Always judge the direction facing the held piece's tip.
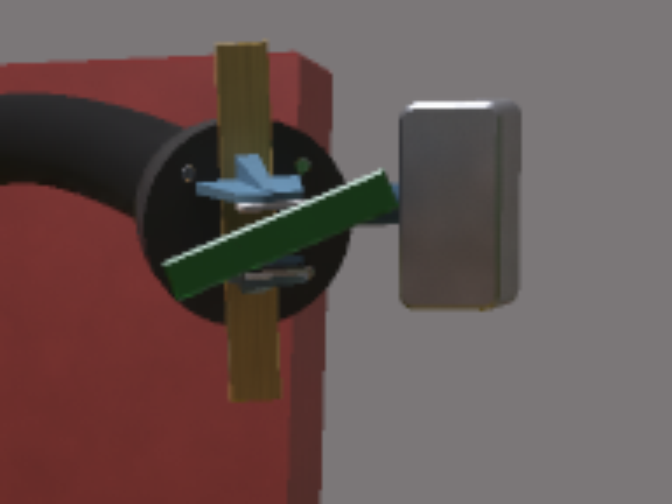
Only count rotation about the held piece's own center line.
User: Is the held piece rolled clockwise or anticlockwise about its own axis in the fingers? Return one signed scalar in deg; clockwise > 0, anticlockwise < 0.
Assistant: -20
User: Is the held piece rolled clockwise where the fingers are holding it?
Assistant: no
